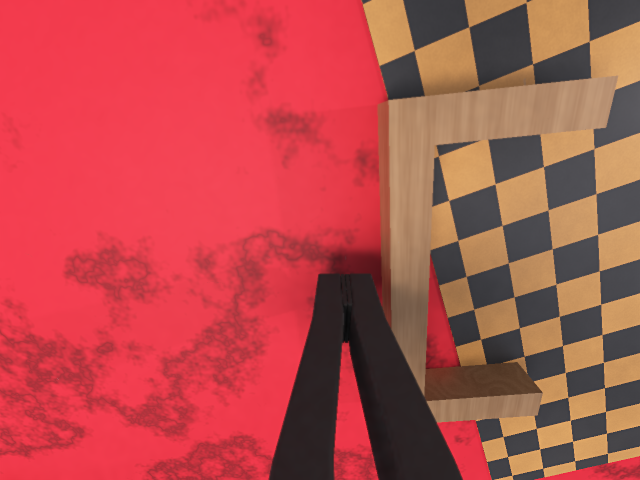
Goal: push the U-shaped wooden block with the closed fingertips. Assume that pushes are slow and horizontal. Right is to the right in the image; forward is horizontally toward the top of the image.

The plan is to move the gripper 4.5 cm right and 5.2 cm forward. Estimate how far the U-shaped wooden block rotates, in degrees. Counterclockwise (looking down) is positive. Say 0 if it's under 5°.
-23
